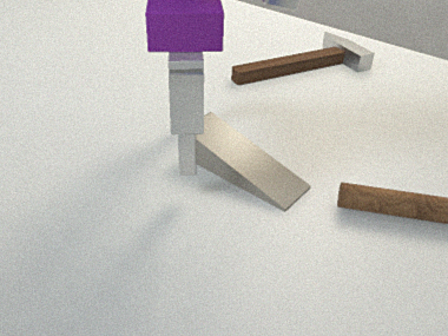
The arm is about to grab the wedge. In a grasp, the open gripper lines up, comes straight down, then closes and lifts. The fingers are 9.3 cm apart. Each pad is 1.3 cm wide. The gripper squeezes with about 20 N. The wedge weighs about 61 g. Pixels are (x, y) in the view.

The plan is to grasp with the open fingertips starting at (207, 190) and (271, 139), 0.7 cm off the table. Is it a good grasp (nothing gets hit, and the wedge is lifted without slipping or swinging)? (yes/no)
yes
